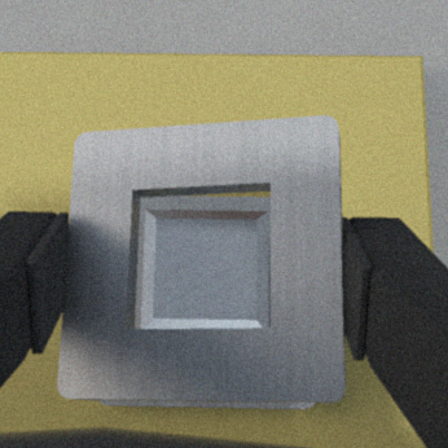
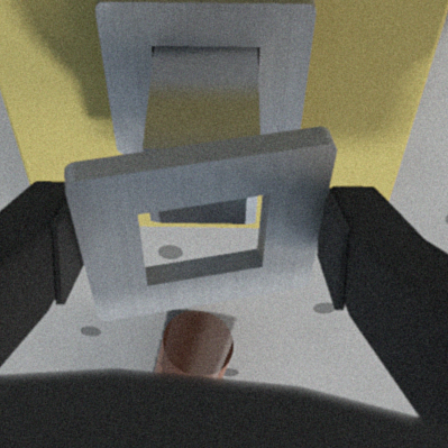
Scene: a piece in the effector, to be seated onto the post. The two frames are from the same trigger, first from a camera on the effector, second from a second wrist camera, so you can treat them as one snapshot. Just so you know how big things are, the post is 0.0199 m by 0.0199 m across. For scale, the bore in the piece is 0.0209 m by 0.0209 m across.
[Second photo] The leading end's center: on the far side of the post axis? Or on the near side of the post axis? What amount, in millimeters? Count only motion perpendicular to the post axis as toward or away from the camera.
0 mm
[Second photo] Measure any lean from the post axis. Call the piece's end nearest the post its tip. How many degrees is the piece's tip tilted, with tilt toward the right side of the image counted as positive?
-12°
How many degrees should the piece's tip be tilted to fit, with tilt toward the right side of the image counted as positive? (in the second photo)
12°
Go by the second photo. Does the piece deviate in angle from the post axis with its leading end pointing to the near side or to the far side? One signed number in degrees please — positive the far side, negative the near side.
0
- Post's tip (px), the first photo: (205, 268)
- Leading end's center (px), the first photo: (204, 261)
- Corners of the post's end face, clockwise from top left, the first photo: (156, 218), (256, 219), (256, 320), (152, 318)
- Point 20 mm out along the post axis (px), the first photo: (203, 238)
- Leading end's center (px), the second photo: (200, 223)
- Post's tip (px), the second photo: (201, 196)
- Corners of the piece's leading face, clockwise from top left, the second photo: (61, 161), (330, 123), (302, 268), (97, 303)
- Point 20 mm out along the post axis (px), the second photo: (198, 293)
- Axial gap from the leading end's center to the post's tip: 6 mm
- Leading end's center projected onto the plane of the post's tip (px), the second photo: (201, 195)
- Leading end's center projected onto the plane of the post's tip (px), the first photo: (205, 270)
